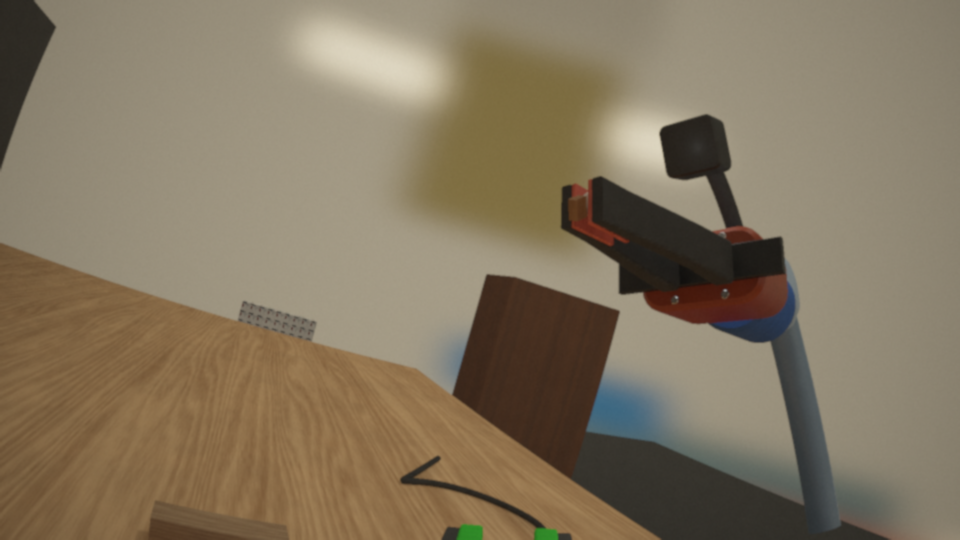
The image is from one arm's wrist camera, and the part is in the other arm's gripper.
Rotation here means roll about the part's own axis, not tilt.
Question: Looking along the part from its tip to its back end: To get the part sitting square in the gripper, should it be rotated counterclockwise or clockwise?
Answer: counterclockwise
